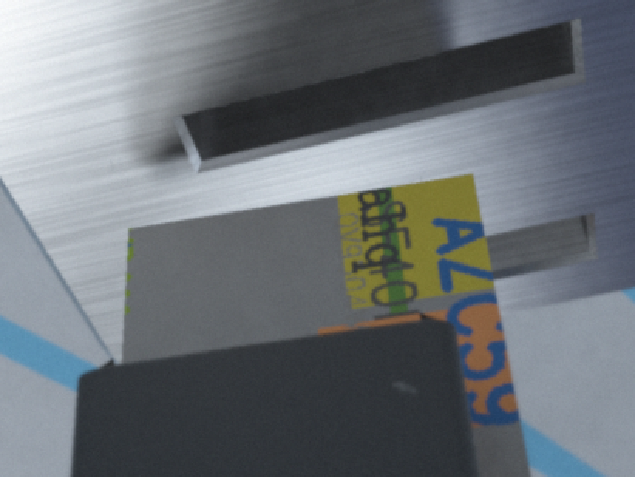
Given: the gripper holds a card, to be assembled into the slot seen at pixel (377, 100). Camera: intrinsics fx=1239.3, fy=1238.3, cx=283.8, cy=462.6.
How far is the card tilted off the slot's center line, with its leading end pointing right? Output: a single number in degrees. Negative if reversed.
0.4
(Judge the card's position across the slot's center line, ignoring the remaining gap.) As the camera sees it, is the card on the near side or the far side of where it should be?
the far side
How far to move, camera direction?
5.4 mm toward the camera.
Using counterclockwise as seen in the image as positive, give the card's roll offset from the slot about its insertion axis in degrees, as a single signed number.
-4.8
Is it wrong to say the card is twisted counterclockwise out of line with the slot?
Yes
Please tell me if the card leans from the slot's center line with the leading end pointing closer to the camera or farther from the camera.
farther
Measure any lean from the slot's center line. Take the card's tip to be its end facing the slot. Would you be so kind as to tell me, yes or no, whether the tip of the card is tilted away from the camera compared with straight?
Yes
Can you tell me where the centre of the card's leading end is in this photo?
(300, 210)
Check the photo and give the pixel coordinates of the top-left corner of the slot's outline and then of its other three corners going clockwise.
(181, 121), (572, 26), (576, 78), (201, 166)
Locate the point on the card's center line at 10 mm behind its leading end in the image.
(307, 316)
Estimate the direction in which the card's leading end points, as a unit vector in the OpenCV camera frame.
[-0.04, -0.81, 0.59]
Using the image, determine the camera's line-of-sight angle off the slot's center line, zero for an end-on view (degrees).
41.3°
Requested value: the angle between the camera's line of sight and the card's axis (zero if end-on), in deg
42.3°
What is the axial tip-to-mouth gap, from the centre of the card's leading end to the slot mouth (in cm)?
0.39 cm
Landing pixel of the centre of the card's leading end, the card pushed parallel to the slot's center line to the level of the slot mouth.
(296, 170)
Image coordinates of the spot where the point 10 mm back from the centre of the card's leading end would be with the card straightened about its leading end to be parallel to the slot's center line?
(309, 322)
